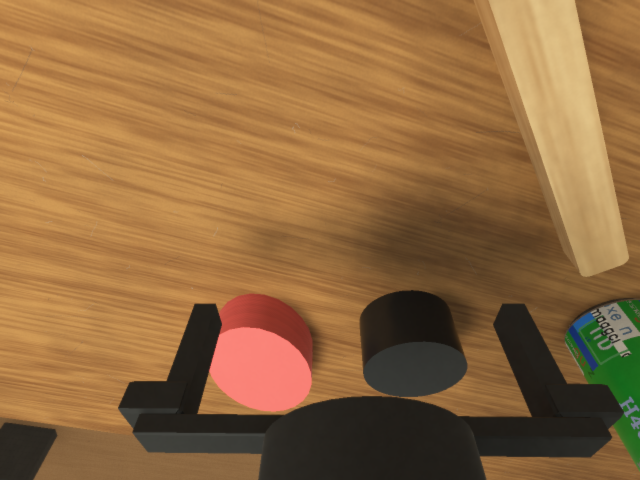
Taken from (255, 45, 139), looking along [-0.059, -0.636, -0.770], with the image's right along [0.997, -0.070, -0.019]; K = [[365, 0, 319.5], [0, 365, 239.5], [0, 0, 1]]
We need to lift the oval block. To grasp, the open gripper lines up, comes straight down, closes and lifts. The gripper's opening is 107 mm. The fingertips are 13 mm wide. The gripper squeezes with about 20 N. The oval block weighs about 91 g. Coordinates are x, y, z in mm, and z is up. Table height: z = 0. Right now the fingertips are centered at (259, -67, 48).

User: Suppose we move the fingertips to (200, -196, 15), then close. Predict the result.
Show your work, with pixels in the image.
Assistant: Open fingertips: (192, 396) and (346, 397)
Their height above the table: 15 mm
Way in: clear.
The fingers overlap it by 8 mm from their tips.
They meet a corner or a slope.
That's too steep for friction to hold.
Answer: It slips out as the fingers close.

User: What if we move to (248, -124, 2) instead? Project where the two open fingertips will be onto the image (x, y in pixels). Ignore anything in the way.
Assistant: (241, 314) and (424, 314)

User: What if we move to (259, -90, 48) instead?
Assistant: (232, 347) and (483, 347)

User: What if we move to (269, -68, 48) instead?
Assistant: (243, 313) and (521, 313)

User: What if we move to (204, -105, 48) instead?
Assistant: (123, 367) and (353, 368)

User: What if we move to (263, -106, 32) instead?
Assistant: (253, 337) and (474, 337)

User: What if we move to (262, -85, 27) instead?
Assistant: (245, 301) and (478, 301)

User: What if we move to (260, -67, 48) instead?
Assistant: (220, 312) and (497, 312)

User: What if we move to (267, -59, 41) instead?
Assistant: (236, 285) and (515, 284)
